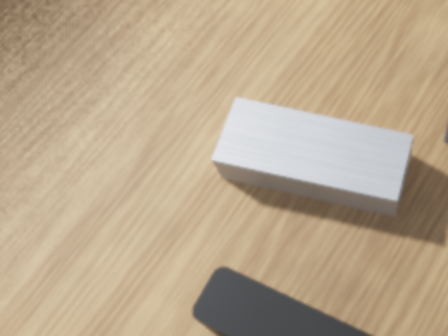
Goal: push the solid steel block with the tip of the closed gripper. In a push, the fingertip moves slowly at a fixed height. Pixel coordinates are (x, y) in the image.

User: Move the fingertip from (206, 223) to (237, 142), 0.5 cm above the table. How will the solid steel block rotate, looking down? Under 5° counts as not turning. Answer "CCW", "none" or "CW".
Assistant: CW
